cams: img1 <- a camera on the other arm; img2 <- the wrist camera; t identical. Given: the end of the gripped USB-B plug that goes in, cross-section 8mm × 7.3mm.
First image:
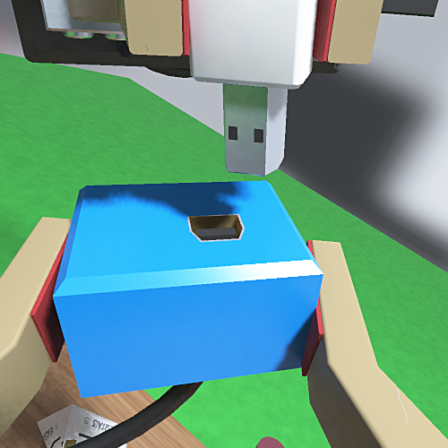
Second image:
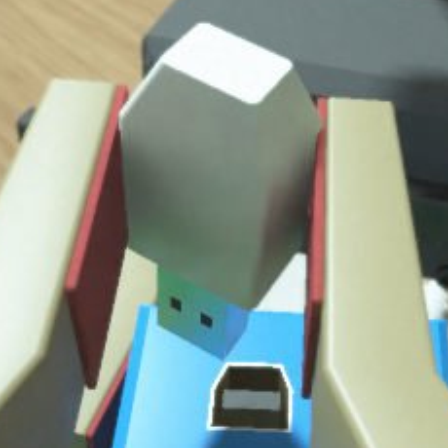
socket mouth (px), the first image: (216, 227)
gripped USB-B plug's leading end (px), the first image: (252, 165)
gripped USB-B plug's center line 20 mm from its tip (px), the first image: (254, 4)
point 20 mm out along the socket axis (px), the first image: (219, 101)
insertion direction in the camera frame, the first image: [-0.08, 0.81, 0.59]
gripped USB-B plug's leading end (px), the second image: (209, 318)
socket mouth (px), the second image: (251, 396)
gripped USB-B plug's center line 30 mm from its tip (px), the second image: (224, 108)
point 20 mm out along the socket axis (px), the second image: (255, 290)
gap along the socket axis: 11.6 mm
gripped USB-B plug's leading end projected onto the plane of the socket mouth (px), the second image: (211, 377)
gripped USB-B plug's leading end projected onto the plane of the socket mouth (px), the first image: (247, 232)

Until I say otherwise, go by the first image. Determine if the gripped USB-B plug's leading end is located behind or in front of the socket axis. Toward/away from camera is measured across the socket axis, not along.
in front

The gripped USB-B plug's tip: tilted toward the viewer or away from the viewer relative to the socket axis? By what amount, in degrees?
away, 0.4 degrees

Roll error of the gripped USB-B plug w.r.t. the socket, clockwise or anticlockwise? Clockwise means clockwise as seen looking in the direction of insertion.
clockwise

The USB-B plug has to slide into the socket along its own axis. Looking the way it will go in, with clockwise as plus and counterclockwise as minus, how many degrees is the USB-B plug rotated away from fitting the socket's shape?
+27.2°

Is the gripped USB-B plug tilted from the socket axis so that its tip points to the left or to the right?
right

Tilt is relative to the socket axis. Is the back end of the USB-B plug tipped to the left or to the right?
left

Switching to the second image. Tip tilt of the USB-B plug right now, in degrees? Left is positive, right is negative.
+3.1°

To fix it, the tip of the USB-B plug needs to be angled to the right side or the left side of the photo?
It needs to be angled to the right side.
